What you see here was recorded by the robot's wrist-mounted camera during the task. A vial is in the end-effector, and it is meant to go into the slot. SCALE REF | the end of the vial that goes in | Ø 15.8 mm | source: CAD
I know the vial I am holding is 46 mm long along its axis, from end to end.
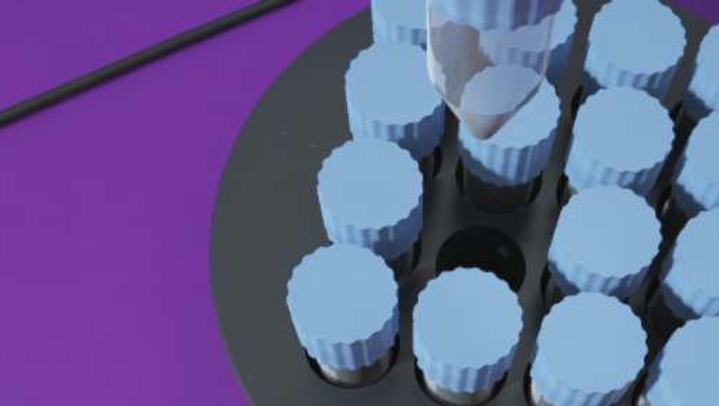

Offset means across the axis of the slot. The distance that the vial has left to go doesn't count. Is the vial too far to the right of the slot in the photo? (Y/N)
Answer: N

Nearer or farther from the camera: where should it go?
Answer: farther

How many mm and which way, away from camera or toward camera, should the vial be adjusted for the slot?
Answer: 6.8 mm away from the camera.

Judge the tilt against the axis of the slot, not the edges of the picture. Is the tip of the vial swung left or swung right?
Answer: It's swung right.

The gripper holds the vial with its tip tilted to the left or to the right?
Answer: The tip is tilted to the right.

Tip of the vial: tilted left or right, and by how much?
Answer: Right by 2°
